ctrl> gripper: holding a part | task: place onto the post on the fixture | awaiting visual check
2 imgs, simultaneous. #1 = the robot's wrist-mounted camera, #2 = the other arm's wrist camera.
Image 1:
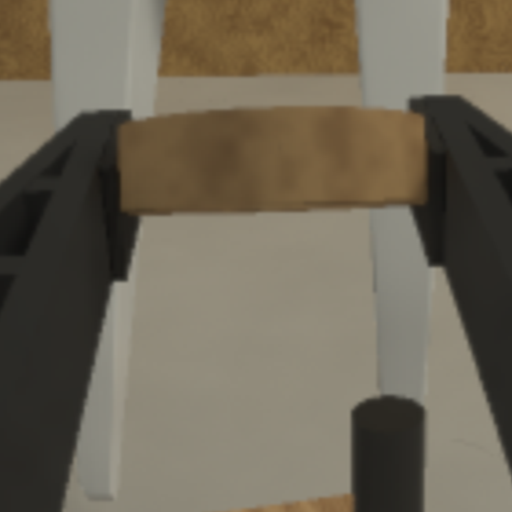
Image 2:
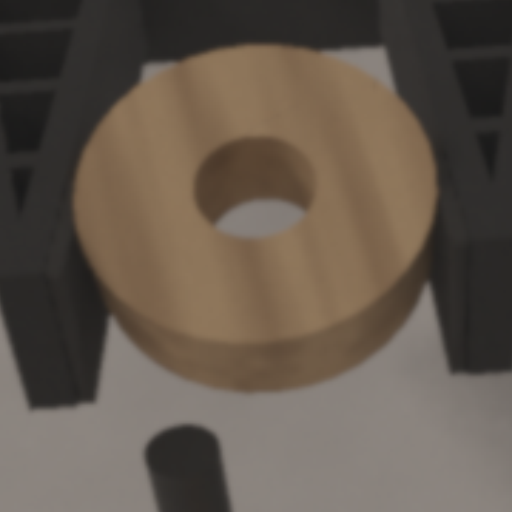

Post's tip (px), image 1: (388, 413)
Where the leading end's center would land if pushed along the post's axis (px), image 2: (288, 439)
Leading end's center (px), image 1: (274, 209)
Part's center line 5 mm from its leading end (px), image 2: (259, 215)
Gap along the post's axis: 26.3 mm
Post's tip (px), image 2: (182, 450)
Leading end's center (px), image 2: (265, 247)
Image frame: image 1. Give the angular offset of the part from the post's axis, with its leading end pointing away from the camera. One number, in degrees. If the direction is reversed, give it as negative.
-20
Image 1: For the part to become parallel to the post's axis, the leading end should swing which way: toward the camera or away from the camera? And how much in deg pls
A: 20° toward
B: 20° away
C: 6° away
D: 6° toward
B
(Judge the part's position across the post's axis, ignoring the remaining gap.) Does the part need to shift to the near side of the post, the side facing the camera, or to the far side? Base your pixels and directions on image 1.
far
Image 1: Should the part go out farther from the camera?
Yes
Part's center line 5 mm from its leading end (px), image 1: (272, 163)
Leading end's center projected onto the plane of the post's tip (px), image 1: (283, 420)
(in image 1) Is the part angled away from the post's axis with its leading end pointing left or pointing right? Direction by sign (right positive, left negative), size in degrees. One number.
0
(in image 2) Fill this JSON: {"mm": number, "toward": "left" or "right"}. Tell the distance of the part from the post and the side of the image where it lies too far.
{"mm": 12.4, "toward": "right"}
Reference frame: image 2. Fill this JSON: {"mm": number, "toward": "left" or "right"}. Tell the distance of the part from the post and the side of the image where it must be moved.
{"mm": 12.4, "toward": "left"}
